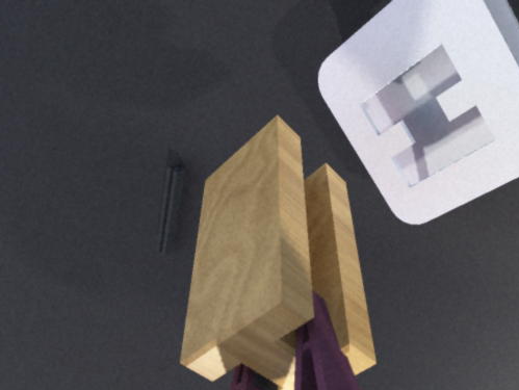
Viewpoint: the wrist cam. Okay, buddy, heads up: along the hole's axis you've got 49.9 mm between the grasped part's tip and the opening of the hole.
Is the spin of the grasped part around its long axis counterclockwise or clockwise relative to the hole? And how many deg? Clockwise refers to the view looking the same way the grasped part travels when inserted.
0°
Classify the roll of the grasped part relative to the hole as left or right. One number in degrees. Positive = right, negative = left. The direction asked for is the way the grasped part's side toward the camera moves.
0
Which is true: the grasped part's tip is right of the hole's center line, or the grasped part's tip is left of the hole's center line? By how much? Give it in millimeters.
Left, 36.8 mm
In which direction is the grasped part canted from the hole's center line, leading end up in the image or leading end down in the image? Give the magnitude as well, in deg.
Up, 11°
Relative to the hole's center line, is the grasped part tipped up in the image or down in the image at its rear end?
Down
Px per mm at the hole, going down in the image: 2.6
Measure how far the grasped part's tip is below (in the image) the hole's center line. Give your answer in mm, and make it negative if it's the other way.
13.9
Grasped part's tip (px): [275, 179]
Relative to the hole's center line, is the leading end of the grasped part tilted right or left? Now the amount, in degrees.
Left, 32°
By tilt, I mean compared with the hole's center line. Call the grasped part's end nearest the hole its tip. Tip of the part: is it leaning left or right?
Left.
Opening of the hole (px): [424, 121]
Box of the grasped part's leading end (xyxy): [211, 125, 339, 225]
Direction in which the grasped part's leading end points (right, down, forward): [-0.03, -0.73, 0.69]
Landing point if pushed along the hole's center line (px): [337, 141]
